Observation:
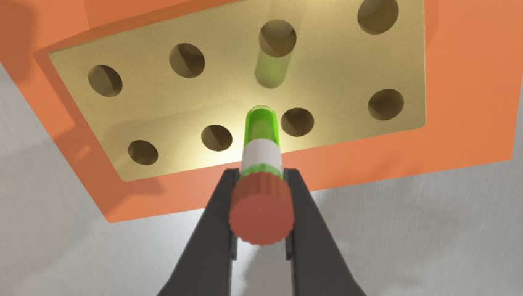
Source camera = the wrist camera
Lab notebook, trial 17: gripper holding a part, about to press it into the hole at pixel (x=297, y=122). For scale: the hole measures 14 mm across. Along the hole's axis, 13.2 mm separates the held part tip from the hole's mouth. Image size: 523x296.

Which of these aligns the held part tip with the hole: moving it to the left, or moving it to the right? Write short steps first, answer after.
Tip at (261, 119), hole at (297, 122)
Gap along the axis ≈ 13.2 mm
Pushed straight in, it lands at (263, 103)
Its miss has a component of 34.5 px to the left
Scale that way ≈ 2.43 px/mm
Offset = 34.5 / 2.43 = 14.2 mm
Answer: Right

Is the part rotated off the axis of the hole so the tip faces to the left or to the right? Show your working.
Tip at (261, 119)
50 mm back along its center line: (261, 194)
If it were straight, that would be at (249, 211)
The difference has a component of 12.4 px to the right
At about 3.93 px/mm, that's 12.4 / 3.93 = 3.2 mm
Its rear end leans asin(3.2 / 50) = 4° that way, so its tip points to the left
Answer: Left

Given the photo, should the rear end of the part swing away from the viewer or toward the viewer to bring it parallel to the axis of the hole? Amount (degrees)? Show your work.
If it were straight, the part would be seen about 29° from end-on
It's seen about 22° from end-on
Its rear end leans 29 - 22 = 7° toward the viewer, so its tip points away from the viewer
Answer: Away, 7°

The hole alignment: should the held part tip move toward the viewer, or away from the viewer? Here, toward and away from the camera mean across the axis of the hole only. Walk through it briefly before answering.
Tip at (261, 119), hole at (297, 122)
Gap along the axis ≈ 13.2 mm
Pushed straight in, it lands at (263, 103)
Its miss has a component of 17.7 px toward the viewer
Scale that way ≈ 2.16 px/mm
Offset = 17.7 / 2.16 = 8.2 mm
Answer: Away
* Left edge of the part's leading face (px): (247, 118)
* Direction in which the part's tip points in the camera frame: [0.00, -0.45, 0.89]
